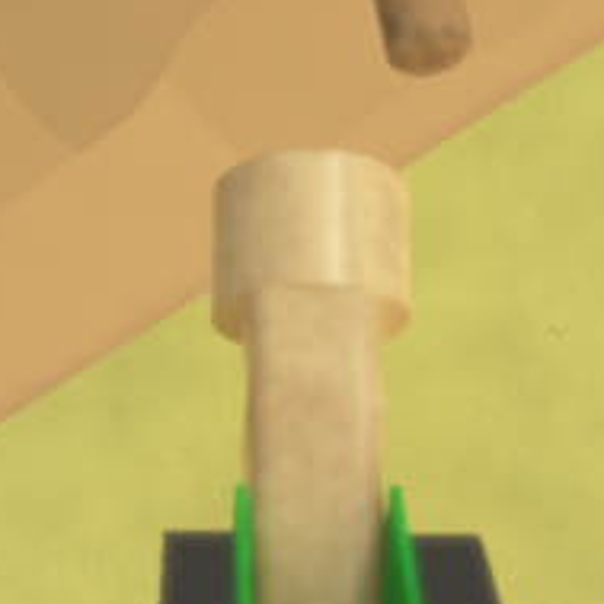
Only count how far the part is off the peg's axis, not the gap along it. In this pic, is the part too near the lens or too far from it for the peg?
Too far
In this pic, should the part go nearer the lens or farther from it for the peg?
Nearer
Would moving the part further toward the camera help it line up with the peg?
Yes
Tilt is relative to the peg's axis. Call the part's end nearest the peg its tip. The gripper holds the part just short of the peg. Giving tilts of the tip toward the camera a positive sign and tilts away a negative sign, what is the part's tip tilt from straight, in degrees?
-2°
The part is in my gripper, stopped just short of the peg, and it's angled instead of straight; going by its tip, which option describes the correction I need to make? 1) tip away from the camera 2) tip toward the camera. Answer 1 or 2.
2
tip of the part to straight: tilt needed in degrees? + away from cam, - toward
-2°
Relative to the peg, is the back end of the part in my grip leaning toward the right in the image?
No
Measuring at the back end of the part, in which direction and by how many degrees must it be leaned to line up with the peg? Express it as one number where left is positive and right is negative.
-10°
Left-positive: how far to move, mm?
-9 mm
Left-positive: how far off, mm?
9 mm
